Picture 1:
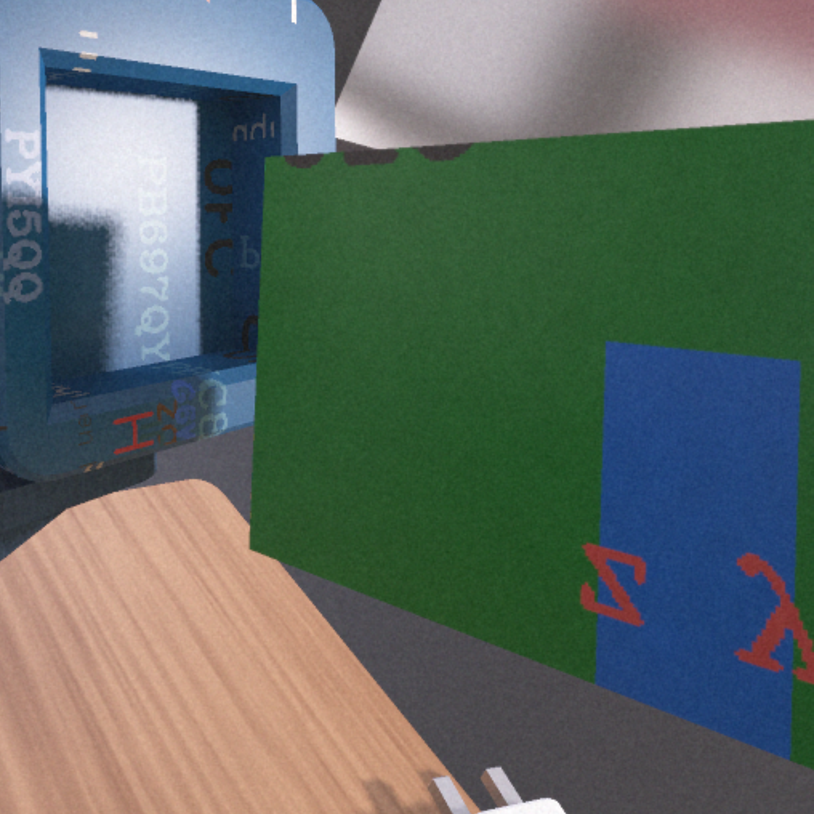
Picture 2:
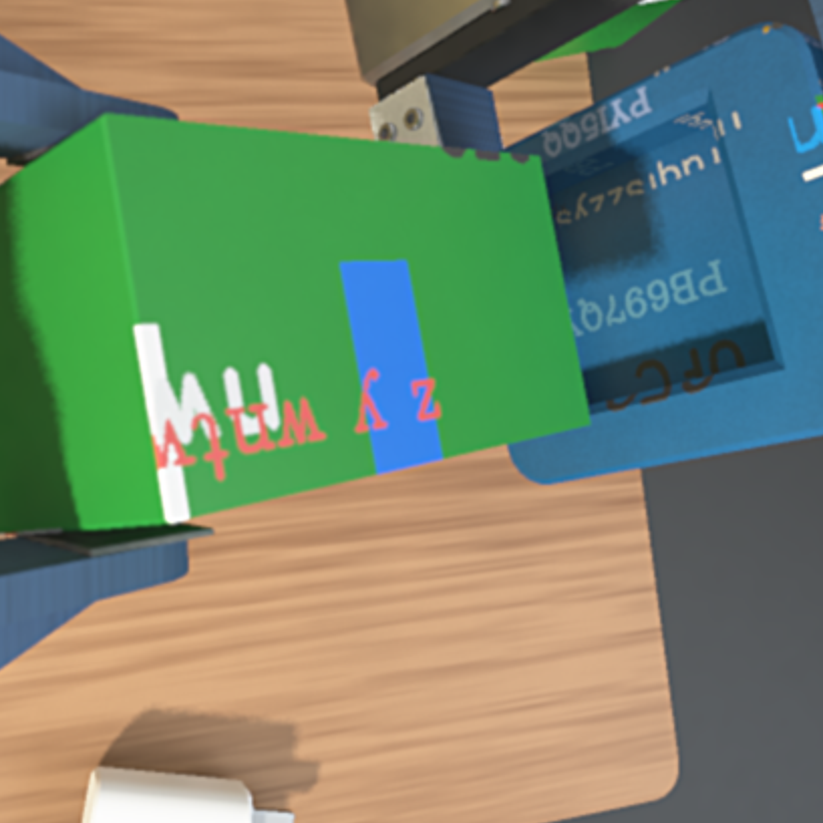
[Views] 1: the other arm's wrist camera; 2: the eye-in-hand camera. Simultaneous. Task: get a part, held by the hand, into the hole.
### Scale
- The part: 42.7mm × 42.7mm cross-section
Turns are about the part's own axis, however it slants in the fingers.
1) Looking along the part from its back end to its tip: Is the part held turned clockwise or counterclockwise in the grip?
Counterclockwise
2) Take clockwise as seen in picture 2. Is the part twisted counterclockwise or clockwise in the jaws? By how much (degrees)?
Counterclockwise, 10 degrees
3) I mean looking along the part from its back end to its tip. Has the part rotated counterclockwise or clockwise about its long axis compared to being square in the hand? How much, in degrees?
Counterclockwise, 10 degrees
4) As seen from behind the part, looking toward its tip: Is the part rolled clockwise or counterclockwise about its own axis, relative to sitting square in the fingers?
Counterclockwise
